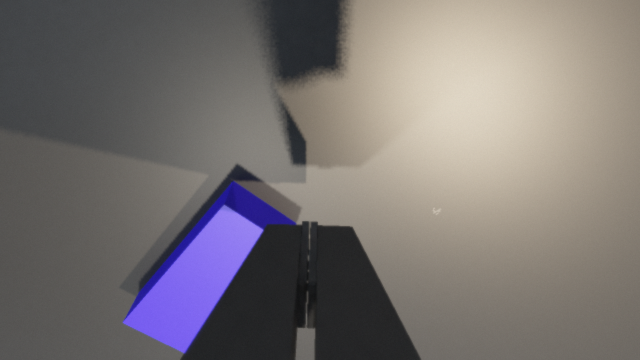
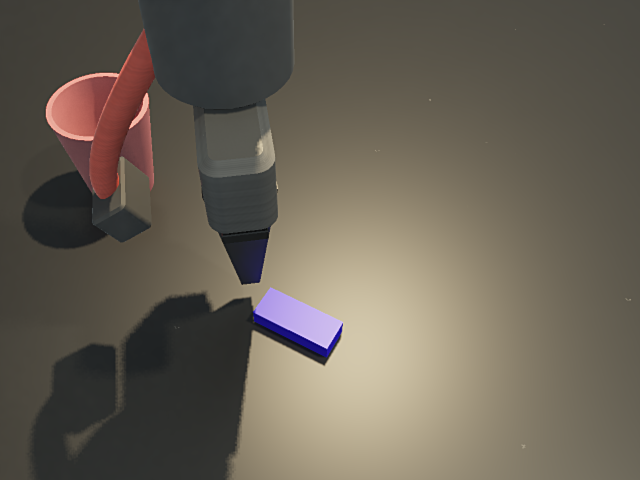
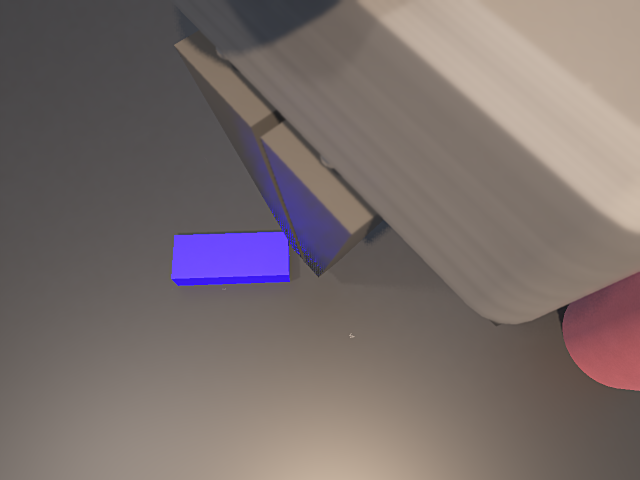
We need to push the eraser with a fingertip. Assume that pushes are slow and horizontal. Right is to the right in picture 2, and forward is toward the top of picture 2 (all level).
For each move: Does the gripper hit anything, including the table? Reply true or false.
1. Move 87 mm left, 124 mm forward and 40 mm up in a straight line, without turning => true
